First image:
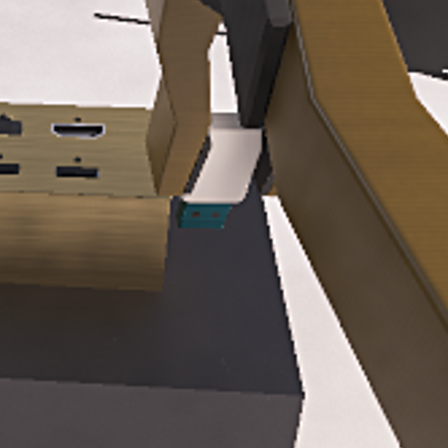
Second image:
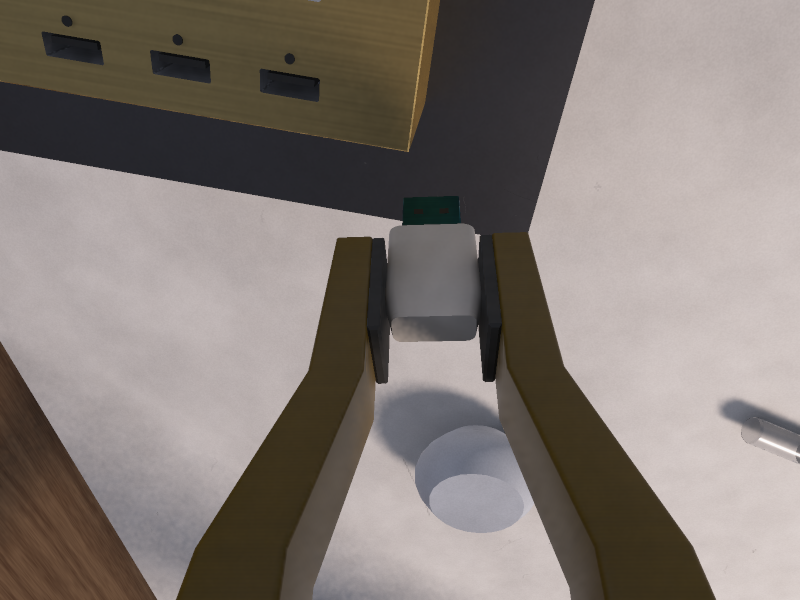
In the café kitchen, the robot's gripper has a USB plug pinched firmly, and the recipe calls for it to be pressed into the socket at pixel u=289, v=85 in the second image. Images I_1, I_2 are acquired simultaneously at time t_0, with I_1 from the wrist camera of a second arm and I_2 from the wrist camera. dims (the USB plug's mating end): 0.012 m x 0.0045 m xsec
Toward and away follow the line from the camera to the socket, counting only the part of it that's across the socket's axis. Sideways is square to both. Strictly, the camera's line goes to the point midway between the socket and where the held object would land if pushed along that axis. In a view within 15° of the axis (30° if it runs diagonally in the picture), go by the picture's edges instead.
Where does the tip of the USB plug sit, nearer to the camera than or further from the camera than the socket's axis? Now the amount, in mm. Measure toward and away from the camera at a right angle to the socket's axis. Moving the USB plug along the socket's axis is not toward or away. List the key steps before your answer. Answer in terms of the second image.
The second image: tip at [431, 204], socket at [289, 85]
The first image: tip at [198, 222], socket at [77, 172]
Let g be the gap along the axis, d the offset away from the second image's camera, and s the offset to the right in the second image
s ≈ 37.0 mm
In the second image it looks -5.7 mm out along the axis: 0.39 g + 0.86 d - 0.34 s = -5.7
In the first image it looks -11.4 mm out along the axis: 0.78 g - 0.59 d - 0.21 s = -11.4
Solving: g = 1.0 mm, d = 7.5 mm
Answer: Further, 7.5 mm
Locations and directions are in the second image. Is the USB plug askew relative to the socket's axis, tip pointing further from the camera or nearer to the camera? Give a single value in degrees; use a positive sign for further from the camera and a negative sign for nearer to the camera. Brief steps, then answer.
Tip at [431, 204]
30 mm back along its center line: [433, 298]
If it were straight, that would be at [415, 279]
The difference has a component of 10.8 px further from the camera
At about 4.76 px/mm, that's 10.8 / 4.76 = 2.3 mm
Its rear end leans asin(2.3 / 30) = 4° that way, so its tip points nearer to the camera
Answer: -4
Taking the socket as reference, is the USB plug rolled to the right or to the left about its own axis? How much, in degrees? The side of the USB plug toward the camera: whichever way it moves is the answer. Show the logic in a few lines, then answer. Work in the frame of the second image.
Across its tip, its midline runs from [403, 205] to [458, 203]
Matched to the socket, that would run from [403, 201] to [458, 207]
So it's rolled about 10° to the left
Answer: Left, 10°
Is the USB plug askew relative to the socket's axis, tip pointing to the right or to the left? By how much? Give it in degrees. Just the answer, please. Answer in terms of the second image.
Left, 9°
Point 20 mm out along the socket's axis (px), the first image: [79, 114]
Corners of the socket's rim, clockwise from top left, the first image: [55, 165], [99, 167], [99, 178], [55, 176]
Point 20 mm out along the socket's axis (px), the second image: [256, 117]
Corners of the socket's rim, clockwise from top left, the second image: [259, 68], [319, 78], [319, 102], [260, 92]
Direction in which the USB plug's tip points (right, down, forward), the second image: [0.02, -0.69, 0.72]
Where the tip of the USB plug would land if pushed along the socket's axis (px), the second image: [431, 202]
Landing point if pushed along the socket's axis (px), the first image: [198, 225]
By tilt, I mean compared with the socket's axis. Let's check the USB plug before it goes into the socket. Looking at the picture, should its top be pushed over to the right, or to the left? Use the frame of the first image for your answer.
Left
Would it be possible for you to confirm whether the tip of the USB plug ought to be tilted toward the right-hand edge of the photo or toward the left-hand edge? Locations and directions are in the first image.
It ought to be tilted toward the right-hand edge.
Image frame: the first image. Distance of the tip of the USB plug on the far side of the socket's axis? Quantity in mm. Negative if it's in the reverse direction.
-17.1
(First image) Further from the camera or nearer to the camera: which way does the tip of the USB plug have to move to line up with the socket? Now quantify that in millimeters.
Further, 17.1 mm
